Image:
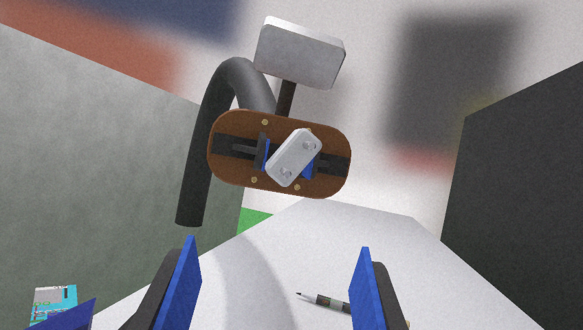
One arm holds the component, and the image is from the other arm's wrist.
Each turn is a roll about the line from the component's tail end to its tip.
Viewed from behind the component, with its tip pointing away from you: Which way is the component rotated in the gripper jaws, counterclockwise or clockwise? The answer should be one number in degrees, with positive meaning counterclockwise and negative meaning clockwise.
+31

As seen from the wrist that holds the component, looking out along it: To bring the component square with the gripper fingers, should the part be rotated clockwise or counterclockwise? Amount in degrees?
Clockwise, 31 deg

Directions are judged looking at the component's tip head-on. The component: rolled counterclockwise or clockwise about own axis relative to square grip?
Clockwise

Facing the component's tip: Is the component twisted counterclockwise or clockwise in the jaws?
Clockwise
